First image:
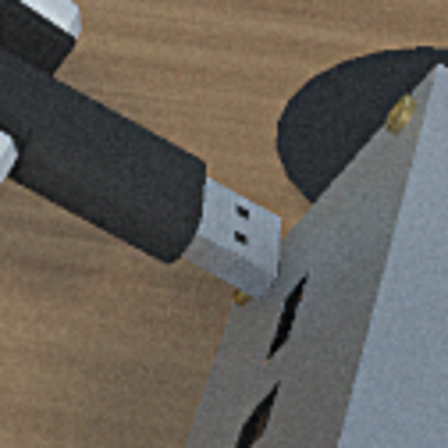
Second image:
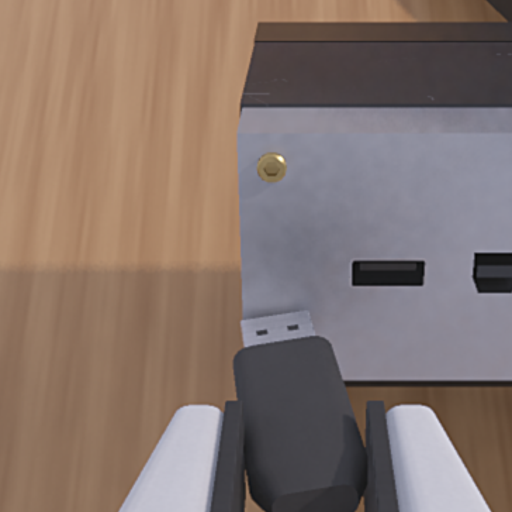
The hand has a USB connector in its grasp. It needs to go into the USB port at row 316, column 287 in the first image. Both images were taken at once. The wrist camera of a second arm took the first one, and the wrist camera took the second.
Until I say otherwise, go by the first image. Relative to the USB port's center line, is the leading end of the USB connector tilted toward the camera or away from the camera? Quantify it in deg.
6° away
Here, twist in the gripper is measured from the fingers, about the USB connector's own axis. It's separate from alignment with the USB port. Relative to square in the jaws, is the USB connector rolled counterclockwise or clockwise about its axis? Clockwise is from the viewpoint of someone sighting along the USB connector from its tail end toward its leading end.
counterclockwise
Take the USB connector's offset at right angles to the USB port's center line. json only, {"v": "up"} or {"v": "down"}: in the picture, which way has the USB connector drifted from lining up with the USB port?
{"v": "up"}
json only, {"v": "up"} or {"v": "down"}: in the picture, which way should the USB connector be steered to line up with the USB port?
{"v": "down"}
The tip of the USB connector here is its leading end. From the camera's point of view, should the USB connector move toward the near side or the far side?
Toward the near side.
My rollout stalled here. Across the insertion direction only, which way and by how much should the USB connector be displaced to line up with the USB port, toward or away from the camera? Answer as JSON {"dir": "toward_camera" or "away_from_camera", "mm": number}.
{"dir": "toward_camera", "mm": 21.1}
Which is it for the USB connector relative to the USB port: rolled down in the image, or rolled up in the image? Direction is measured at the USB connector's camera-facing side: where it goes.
up
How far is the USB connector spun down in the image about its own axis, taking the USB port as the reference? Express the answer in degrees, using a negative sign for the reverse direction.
-6
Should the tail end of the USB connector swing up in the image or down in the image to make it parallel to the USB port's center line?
up
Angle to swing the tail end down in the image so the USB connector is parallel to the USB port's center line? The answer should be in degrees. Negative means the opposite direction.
-5
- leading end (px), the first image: (271, 258)
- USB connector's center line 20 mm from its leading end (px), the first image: (133, 183)
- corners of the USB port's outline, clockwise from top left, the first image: (309, 270), (288, 339), (265, 364), (287, 295)
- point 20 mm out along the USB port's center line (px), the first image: (144, 220)
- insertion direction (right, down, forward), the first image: [0.83, 0.56, 0.04]
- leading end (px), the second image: (275, 326)
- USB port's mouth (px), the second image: (388, 273)
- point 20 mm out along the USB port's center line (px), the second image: (398, 328)
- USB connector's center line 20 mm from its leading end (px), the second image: (289, 386)
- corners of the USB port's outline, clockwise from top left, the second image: (351, 260), (425, 260), (423, 286), (351, 286)
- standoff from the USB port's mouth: 0.9 mm
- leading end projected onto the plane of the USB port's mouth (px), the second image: (275, 323)
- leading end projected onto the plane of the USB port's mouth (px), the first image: (277, 263)
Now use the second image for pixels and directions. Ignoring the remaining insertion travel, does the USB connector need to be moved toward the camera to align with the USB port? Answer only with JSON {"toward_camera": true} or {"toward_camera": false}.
{"toward_camera": true}
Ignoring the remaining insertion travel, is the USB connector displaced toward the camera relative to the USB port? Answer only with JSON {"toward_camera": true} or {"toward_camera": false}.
{"toward_camera": false}
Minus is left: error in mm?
-19.9 mm
